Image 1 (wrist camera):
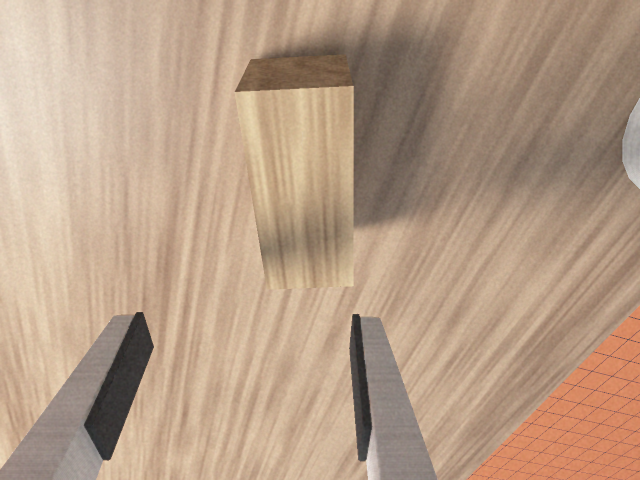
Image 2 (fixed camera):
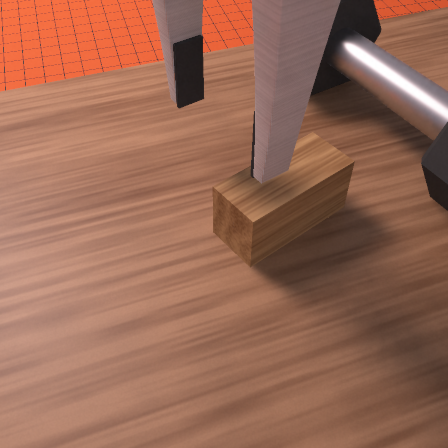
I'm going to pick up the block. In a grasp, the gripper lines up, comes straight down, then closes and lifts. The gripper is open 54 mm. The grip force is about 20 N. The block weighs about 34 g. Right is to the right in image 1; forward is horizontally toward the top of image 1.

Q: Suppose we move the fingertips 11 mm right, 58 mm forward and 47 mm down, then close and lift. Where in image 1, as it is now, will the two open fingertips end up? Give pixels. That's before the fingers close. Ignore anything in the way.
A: (194, 57) and (388, 61)

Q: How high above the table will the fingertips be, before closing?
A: 9 mm

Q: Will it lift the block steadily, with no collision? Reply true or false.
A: true
